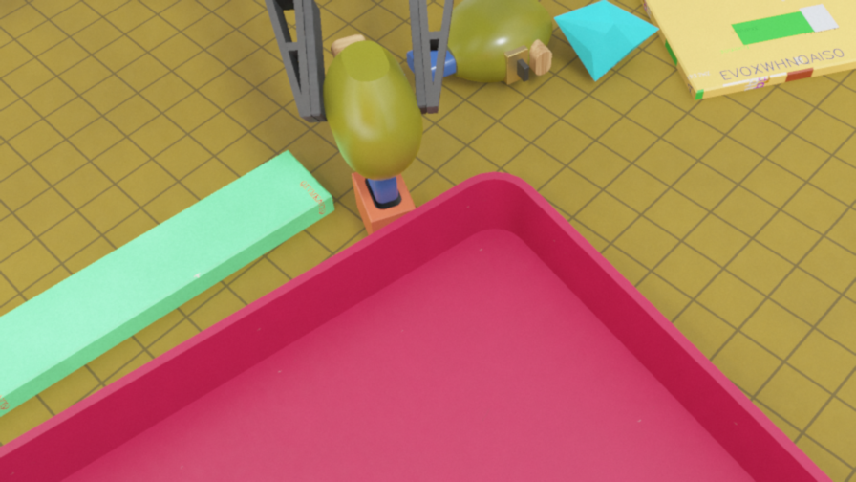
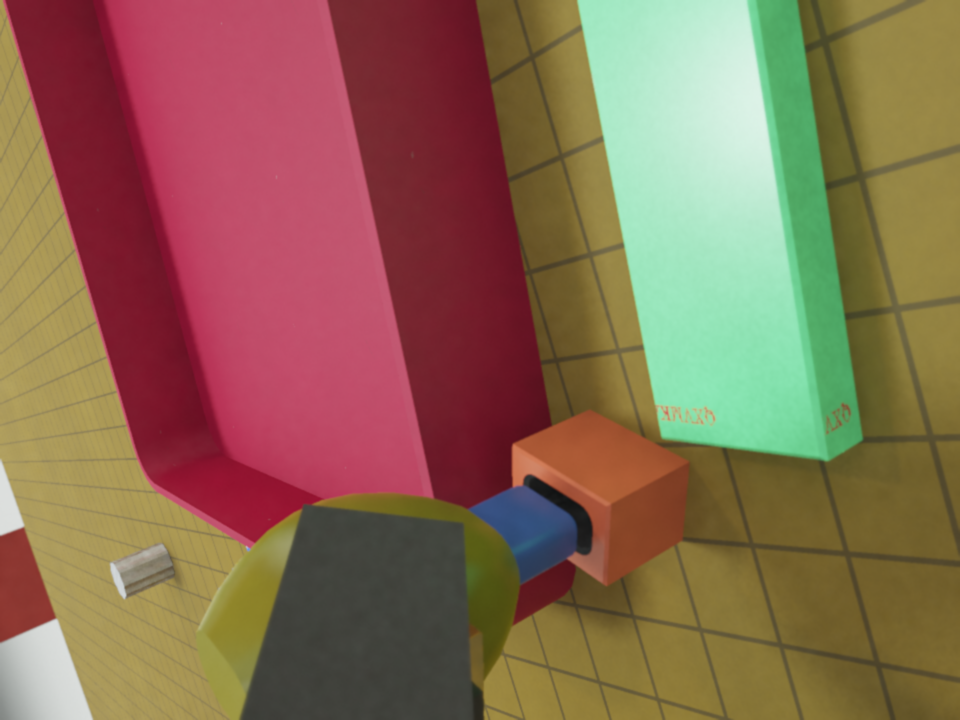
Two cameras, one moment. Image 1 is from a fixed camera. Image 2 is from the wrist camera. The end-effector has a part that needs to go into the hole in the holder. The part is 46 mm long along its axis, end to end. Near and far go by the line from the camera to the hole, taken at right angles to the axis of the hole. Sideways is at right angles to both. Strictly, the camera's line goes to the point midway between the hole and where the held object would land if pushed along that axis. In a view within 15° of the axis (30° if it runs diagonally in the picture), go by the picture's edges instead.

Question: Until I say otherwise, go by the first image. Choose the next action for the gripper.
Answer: It's lined up and straight, so guide it straight in.

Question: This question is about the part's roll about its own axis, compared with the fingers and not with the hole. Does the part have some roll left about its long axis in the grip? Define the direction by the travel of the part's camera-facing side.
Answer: No

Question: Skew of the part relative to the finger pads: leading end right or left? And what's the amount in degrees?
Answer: 0°
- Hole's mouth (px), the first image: (383, 189)
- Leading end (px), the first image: (382, 186)
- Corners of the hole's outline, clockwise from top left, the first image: (364, 177), (387, 170), (401, 202), (378, 209)
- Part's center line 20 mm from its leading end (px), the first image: (375, 136)
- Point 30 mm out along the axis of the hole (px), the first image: (372, 113)
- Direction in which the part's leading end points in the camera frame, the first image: [0.05, 0.60, 0.80]
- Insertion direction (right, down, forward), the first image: [0.06, 0.60, 0.80]
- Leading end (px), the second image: (546, 518)
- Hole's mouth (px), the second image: (556, 514)
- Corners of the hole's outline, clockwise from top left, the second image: (525, 473), (590, 514), (588, 556), (525, 513)
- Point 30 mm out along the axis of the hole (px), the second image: (367, 612)
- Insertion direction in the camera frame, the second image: [0.78, -0.29, 0.55]
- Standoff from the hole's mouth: 1.7 mm
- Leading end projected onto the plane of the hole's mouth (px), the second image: (555, 513)
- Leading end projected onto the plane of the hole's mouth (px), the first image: (383, 190)

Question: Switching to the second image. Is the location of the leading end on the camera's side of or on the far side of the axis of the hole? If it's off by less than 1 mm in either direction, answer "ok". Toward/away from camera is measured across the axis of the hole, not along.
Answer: ok
